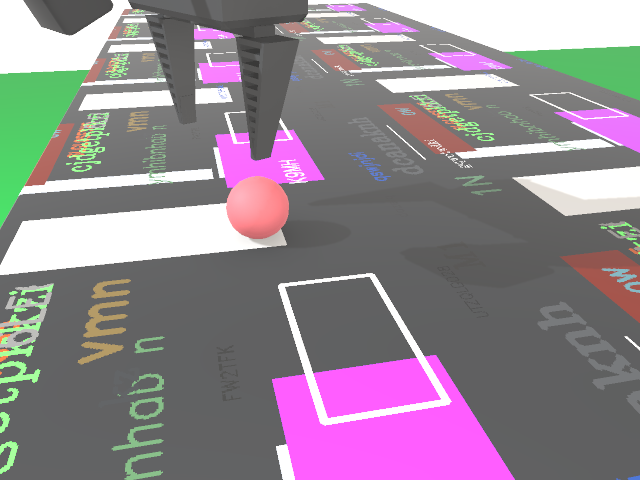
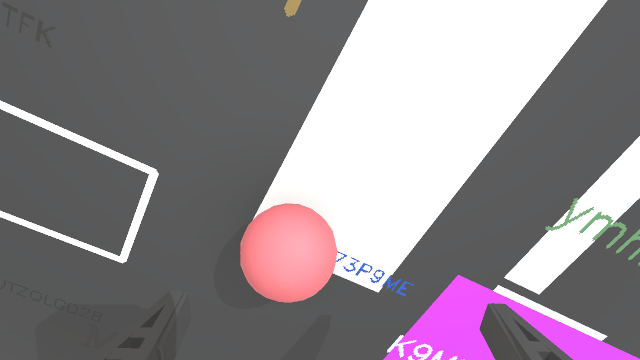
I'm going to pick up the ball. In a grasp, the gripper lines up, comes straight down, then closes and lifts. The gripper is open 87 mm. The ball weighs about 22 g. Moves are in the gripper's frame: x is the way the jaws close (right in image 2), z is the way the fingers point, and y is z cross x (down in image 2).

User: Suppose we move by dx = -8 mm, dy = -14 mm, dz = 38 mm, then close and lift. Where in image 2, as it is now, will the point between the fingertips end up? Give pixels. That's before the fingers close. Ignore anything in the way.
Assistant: [314, 205]

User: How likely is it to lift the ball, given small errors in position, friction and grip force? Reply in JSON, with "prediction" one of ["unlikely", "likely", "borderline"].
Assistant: {"prediction": "unlikely"}

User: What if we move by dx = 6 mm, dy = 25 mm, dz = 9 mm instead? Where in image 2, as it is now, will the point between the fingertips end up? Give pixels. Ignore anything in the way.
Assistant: [347, 344]

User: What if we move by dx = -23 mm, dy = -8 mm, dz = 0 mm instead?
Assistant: [260, 287]
